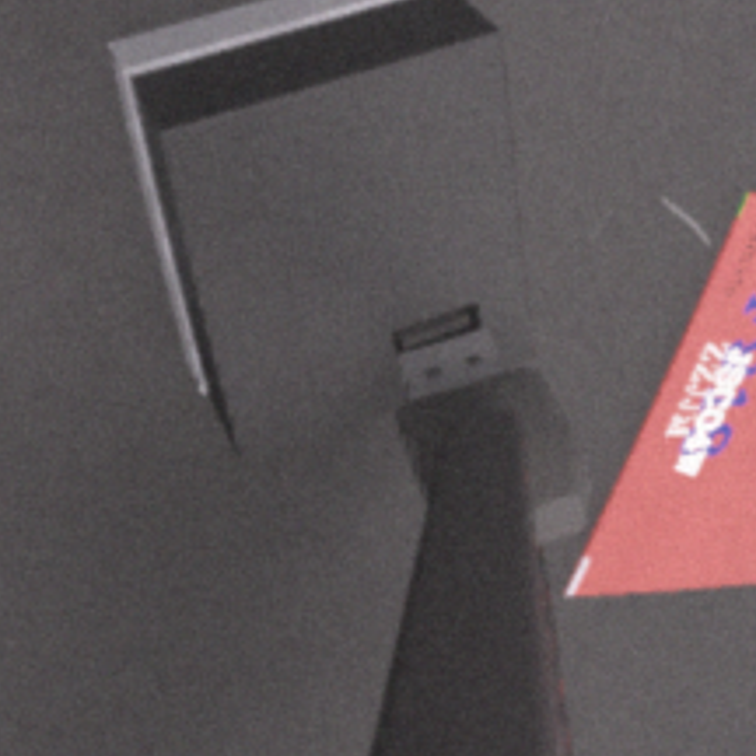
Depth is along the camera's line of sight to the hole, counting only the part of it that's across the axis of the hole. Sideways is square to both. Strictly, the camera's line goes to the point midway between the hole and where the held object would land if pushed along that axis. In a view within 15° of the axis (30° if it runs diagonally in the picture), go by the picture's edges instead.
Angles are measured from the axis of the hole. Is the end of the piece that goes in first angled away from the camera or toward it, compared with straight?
away
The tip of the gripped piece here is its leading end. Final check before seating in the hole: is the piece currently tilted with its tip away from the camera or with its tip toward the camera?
It is tilted with its tip 5.6° away from the camera.
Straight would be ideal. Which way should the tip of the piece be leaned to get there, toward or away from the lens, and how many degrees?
Toward the lens, 5.6°
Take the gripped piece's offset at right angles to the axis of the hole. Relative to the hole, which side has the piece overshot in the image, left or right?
Left
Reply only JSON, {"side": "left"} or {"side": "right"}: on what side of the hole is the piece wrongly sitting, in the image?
{"side": "left"}
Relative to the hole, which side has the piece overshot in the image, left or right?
Left
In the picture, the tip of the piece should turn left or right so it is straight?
left
